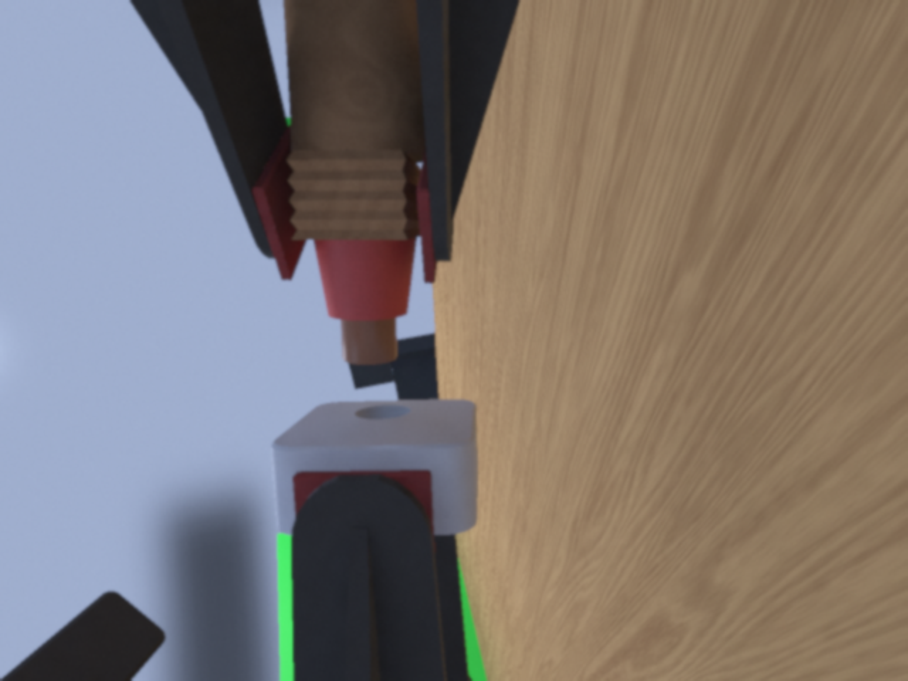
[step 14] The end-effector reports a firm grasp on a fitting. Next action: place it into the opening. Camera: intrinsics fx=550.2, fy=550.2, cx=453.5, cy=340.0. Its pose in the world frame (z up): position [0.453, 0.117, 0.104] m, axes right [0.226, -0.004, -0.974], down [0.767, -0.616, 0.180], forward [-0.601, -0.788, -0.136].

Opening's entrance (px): [382, 411]
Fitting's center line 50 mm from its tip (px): [361, 108]
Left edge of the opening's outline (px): [354, 413]
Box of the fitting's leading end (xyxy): [343, 352, 395, 364]
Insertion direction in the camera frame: [0.04, 0.99, 0.12]
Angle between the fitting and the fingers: 35.0°
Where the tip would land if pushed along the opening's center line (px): [372, 410]
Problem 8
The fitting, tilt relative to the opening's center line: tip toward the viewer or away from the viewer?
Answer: Away
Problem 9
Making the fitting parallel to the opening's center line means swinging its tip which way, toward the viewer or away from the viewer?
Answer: Toward
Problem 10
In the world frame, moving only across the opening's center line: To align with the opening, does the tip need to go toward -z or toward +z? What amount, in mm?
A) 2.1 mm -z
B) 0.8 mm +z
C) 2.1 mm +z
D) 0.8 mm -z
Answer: A
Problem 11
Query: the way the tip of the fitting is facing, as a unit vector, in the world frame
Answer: [0.62, -0.77, 0.15]
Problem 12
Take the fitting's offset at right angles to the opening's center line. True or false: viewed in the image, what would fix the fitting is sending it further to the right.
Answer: True
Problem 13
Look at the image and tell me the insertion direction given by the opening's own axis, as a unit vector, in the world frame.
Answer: [0.70, -0.71, 0.13]
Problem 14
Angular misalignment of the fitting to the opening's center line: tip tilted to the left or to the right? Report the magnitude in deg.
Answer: Left, 1.2°
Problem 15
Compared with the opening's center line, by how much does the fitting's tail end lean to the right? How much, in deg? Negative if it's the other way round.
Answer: 1.2
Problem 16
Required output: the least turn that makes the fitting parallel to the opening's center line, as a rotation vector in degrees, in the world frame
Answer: [0, 1, 5]
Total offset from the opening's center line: 2.7 mm
